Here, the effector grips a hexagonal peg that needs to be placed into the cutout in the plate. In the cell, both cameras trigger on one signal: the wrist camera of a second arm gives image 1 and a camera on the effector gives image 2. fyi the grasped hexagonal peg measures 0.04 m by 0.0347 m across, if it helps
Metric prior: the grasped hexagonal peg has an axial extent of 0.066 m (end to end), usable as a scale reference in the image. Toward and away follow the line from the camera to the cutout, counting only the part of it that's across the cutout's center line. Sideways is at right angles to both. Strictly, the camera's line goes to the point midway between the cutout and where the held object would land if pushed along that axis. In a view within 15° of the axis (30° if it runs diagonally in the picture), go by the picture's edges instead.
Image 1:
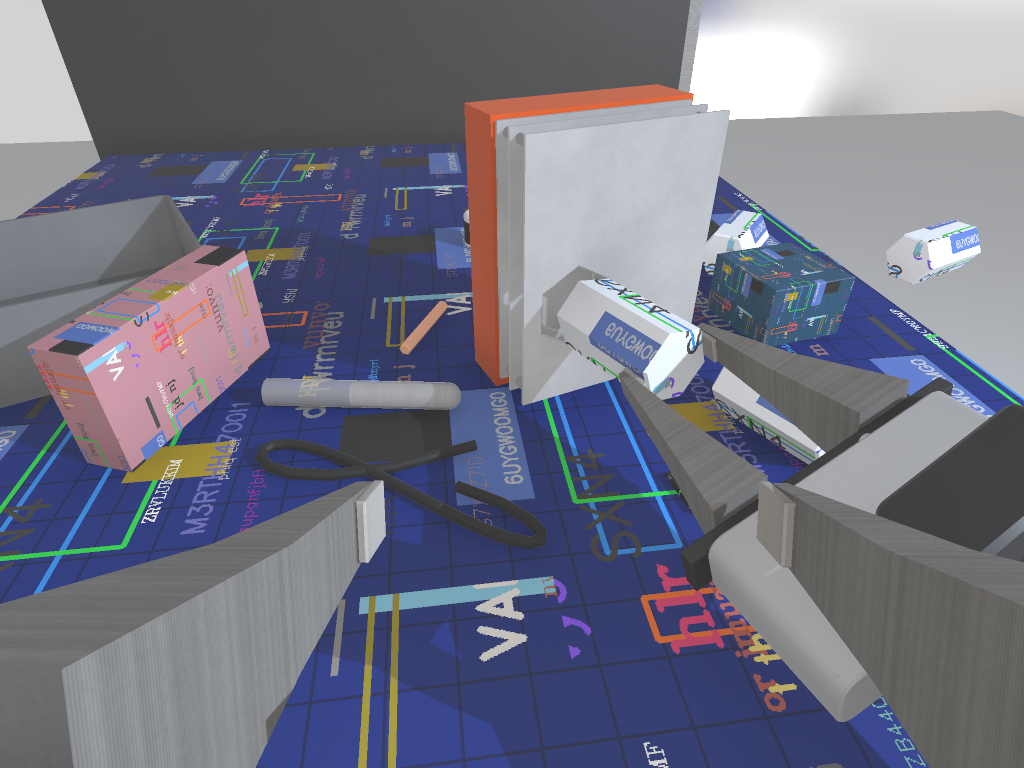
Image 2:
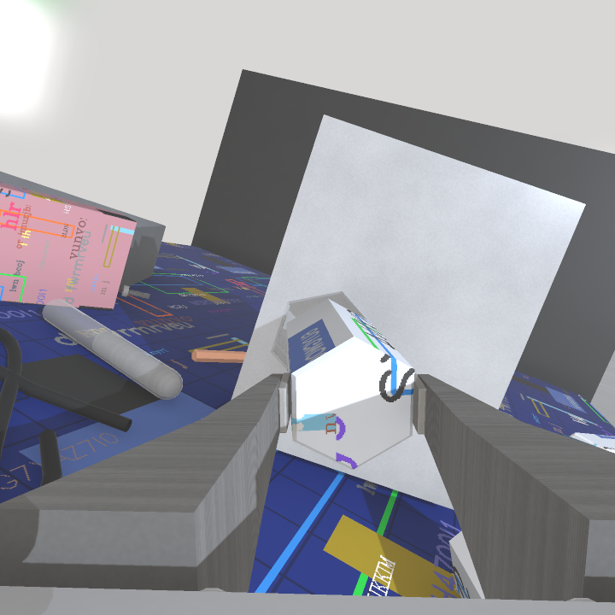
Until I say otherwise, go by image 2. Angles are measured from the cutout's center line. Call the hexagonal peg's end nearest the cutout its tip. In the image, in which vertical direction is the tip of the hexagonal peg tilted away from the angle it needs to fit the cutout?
Up

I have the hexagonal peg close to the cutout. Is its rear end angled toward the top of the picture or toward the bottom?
Bottom

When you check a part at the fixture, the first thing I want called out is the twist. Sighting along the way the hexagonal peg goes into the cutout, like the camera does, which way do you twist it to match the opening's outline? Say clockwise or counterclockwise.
clockwise

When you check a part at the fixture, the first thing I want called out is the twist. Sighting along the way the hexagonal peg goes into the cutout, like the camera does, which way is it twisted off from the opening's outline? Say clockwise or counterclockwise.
counterclockwise

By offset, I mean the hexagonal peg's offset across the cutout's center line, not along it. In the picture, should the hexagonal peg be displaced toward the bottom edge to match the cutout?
Yes

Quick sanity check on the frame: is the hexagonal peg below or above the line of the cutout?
Above

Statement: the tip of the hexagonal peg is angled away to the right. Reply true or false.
false

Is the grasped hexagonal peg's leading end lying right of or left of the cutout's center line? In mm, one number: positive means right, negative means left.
2

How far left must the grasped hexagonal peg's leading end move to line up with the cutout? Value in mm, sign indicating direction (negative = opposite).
2

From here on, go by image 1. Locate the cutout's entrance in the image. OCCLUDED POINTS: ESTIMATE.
(576, 307)

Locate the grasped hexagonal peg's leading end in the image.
(585, 310)

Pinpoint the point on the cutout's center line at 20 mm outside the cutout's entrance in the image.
(596, 324)

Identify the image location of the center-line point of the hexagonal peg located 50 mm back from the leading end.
(652, 352)

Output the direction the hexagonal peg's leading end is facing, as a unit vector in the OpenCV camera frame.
[-0.54, -0.47, 0.70]

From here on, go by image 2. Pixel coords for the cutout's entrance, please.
(323, 342)

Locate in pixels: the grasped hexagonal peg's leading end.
(327, 344)

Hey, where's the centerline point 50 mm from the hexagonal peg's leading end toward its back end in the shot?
(345, 386)

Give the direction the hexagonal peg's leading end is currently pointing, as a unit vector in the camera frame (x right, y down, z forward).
[-0.07, -0.18, 0.98]

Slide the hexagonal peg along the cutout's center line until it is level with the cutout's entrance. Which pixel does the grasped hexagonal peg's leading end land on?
(327, 340)

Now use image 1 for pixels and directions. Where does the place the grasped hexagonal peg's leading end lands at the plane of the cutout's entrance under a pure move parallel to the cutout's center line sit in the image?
(578, 304)

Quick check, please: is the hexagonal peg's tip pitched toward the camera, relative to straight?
Yes

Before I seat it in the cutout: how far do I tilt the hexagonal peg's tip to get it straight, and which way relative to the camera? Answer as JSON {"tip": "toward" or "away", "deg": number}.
{"tip": "away", "deg": 5}

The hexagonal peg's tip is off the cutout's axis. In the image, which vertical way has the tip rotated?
Down

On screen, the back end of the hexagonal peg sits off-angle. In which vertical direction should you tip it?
Down
